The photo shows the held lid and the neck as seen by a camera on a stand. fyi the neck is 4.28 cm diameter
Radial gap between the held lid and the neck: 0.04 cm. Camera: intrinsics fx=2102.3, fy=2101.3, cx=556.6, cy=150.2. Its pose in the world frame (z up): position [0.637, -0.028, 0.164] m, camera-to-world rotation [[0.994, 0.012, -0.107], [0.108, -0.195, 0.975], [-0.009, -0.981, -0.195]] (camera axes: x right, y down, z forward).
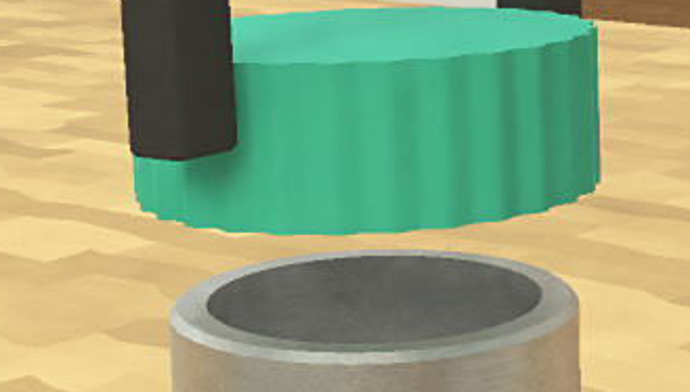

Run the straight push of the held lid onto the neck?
Yes. It's lined up and straight, so push it straight on.

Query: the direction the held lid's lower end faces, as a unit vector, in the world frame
[0.02, -0.02, -1.00]

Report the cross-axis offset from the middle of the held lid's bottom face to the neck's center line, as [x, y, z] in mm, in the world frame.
[0.3, -0.2, 0.0]

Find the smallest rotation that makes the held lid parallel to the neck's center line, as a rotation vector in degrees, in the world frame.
[1, 1, 0]

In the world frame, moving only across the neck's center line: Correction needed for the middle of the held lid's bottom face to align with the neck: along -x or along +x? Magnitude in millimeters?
+x, 0.3 mm

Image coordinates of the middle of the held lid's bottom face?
[370, 186]

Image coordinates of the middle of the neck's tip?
[375, 296]

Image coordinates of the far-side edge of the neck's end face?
[374, 249]

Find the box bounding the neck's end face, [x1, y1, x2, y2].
[177, 249, 571, 352]

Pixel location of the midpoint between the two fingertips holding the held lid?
[381, 109]

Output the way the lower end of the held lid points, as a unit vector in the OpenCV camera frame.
[0.03, 0.98, 0.17]

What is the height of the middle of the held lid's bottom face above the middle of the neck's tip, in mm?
11.7 mm

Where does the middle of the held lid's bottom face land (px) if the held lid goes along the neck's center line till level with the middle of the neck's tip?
[373, 295]
